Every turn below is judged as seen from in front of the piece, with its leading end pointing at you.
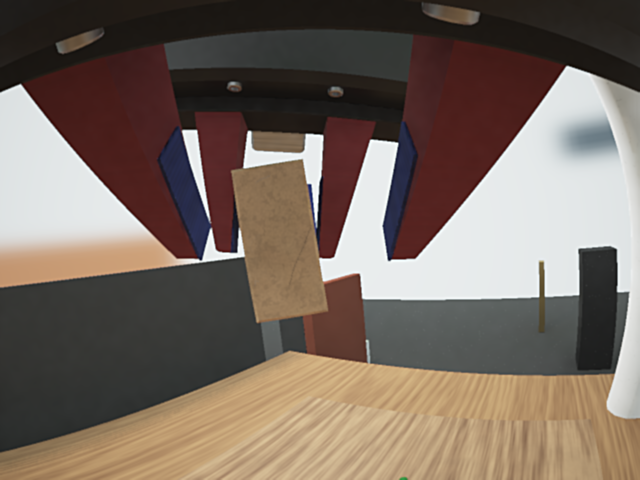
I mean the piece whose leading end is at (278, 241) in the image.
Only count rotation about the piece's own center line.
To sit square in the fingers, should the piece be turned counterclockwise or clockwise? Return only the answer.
clockwise
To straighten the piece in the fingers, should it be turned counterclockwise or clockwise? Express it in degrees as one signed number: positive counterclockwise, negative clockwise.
-13
